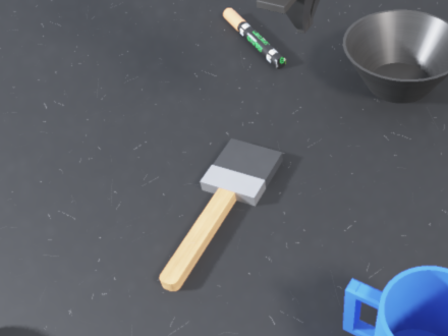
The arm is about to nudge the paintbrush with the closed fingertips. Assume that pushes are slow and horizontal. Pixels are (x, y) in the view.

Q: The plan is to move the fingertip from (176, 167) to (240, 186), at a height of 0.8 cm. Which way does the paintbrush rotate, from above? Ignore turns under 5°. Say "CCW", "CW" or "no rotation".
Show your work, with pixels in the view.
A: In the view, it goes mostly right.
The center of mass is at (227, 193).
The push's line passes above the center of mass.
Pushing right, above the center of mass, turns it clockwise.
Answer: CW
